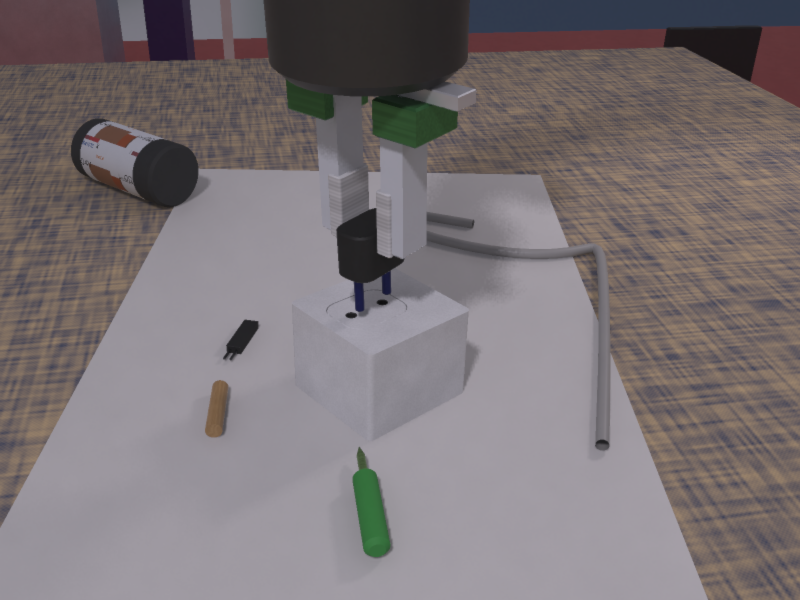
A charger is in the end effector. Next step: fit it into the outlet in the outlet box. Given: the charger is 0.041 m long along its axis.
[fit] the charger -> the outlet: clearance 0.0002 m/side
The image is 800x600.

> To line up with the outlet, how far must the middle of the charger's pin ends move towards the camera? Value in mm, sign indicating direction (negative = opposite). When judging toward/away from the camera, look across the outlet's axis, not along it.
-2.7
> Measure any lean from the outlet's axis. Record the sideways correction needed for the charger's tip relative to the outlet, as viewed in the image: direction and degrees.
Left, 2°
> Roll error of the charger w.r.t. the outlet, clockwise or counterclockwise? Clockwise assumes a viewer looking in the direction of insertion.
counterclockwise
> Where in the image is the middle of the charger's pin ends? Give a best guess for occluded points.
[373, 301]
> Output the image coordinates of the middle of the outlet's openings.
[366, 308]
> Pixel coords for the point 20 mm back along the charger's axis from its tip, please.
[371, 263]
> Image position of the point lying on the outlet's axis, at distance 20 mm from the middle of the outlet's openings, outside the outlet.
[367, 271]
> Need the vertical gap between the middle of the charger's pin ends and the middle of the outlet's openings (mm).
5.5
